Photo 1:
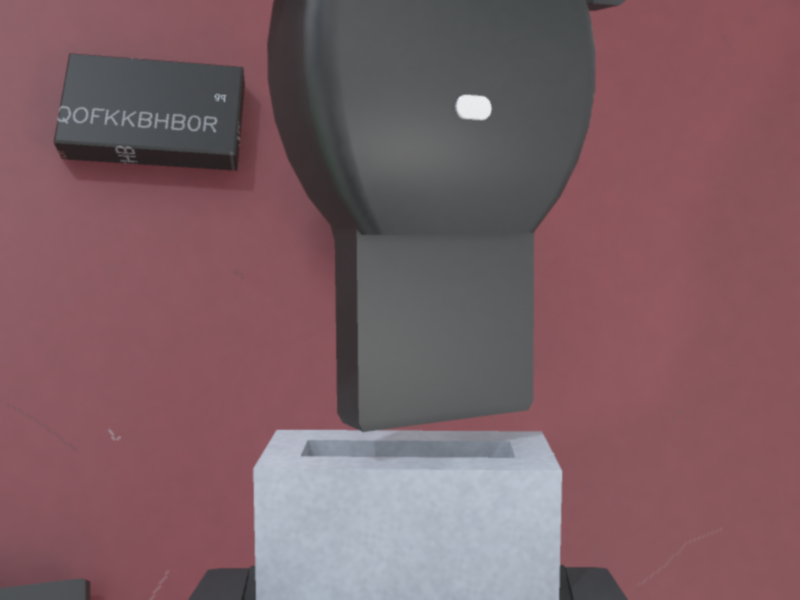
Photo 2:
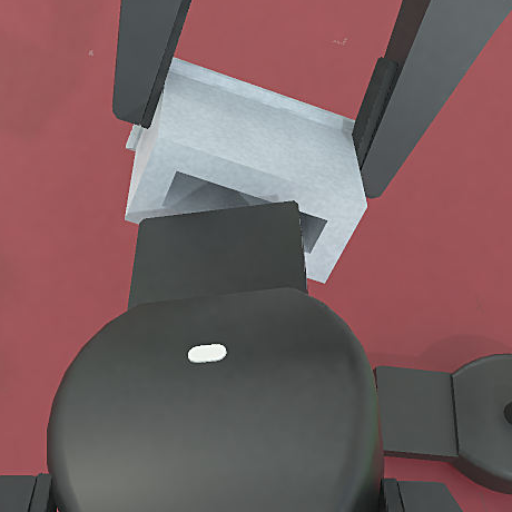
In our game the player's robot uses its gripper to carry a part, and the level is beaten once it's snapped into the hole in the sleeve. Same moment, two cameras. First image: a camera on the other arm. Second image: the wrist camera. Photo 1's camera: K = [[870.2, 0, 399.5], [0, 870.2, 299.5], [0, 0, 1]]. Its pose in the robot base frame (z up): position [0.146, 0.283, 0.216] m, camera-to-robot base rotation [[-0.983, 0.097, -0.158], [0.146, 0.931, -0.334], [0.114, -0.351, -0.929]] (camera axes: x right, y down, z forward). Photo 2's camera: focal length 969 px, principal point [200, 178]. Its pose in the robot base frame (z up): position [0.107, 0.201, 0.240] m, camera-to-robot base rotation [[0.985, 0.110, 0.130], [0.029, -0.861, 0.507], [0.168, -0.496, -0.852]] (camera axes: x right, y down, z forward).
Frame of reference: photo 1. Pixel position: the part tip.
[438, 416]
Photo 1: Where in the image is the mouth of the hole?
[408, 448]
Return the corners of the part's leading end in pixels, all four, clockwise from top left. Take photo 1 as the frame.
[342, 422], [502, 402], [528, 410], [363, 432]
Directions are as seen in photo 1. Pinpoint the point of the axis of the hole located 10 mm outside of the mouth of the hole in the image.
[408, 358]
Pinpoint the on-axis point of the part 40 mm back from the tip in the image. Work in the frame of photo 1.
[436, 43]
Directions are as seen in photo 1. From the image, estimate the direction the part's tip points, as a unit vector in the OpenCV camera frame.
[0.01, 1.00, 0.08]
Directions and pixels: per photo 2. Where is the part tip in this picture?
[221, 224]
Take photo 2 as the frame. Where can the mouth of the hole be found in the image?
[245, 213]
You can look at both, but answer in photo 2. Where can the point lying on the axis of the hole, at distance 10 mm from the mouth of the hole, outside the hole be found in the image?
[246, 255]
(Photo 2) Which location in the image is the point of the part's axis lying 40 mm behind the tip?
[216, 453]
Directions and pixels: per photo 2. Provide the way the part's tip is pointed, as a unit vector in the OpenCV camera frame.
[0.03, -0.56, 0.83]
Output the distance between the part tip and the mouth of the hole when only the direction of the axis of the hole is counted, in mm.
3.4 mm
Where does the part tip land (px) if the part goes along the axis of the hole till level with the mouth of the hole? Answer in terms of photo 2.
[221, 210]
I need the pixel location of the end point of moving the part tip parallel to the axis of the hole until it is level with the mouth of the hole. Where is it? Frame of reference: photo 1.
[438, 446]
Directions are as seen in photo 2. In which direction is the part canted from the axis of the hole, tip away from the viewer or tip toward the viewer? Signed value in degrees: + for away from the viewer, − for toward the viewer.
-2
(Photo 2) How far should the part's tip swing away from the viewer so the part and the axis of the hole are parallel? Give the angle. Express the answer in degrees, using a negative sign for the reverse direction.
2
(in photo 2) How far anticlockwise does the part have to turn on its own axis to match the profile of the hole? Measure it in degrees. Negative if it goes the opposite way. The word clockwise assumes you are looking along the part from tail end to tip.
-30
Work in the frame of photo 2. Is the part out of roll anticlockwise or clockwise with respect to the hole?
anticlockwise
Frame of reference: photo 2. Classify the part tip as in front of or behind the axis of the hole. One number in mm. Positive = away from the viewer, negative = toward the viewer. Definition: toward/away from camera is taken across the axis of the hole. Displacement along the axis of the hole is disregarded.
-0.5
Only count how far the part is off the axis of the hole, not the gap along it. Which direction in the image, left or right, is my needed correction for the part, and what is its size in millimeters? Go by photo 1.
Left, 3.3 mm
